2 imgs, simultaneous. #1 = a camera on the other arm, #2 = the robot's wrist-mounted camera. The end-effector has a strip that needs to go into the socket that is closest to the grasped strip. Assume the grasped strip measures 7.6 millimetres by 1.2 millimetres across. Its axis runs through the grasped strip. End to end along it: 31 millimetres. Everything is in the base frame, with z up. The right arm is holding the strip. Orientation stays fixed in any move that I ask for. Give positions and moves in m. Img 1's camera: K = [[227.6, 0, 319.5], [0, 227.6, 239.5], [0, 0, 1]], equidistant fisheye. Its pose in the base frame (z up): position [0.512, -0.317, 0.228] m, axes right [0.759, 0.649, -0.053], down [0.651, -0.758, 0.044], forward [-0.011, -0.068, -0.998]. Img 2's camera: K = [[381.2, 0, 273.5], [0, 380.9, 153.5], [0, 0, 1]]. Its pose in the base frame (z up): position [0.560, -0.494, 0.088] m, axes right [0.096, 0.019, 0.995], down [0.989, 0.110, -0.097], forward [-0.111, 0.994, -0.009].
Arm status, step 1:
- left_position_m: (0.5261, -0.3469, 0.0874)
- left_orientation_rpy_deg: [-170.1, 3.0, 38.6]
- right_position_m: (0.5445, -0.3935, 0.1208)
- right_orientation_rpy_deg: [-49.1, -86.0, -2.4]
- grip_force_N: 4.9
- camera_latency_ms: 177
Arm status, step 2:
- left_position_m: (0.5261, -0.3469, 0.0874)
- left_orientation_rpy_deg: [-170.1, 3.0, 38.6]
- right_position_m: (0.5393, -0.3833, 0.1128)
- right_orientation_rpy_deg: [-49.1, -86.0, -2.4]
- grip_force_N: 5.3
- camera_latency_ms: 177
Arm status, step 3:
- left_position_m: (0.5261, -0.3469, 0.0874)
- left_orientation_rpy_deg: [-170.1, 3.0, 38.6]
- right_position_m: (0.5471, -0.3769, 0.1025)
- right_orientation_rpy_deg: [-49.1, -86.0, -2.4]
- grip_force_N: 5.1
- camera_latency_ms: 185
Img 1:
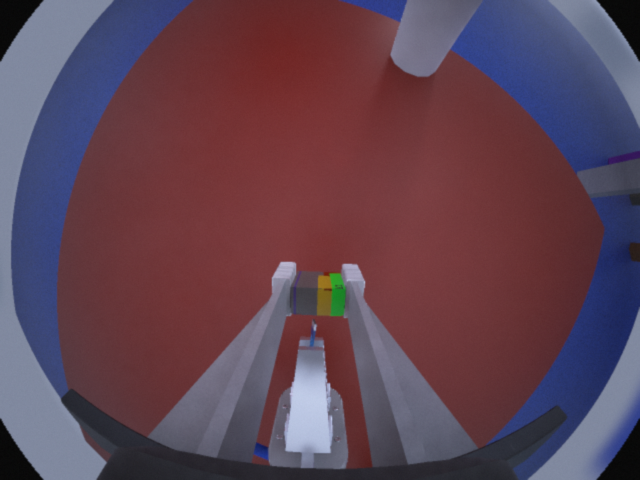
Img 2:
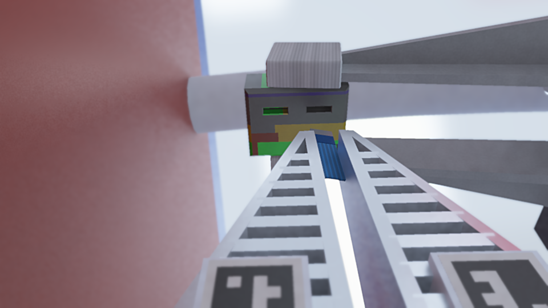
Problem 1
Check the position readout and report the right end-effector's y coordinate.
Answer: -0.3769 m
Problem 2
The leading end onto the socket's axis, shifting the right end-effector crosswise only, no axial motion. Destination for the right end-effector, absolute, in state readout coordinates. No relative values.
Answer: (0.5438, -0.3796, 0.1028)
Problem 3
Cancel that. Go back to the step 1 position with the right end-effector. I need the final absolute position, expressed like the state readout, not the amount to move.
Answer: (0.5445, -0.3935, 0.1208)
